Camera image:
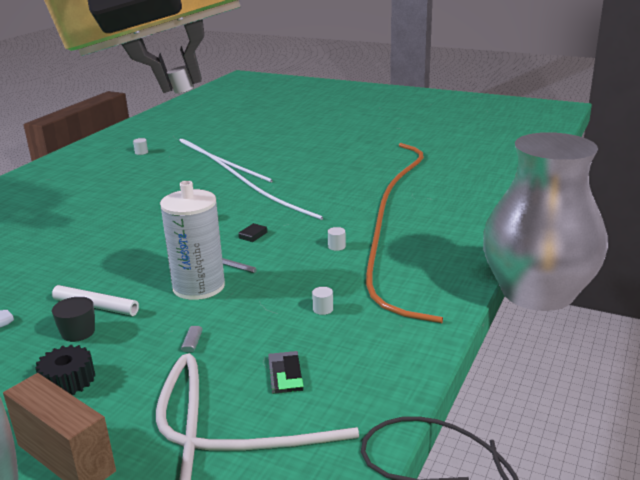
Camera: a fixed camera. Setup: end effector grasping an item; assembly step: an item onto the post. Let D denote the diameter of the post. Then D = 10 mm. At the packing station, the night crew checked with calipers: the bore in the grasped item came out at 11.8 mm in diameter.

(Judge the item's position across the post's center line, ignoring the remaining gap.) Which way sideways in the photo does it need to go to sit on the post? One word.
left
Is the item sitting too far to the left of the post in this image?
No
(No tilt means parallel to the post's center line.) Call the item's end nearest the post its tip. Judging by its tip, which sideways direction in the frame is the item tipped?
Right
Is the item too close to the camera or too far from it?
Too far
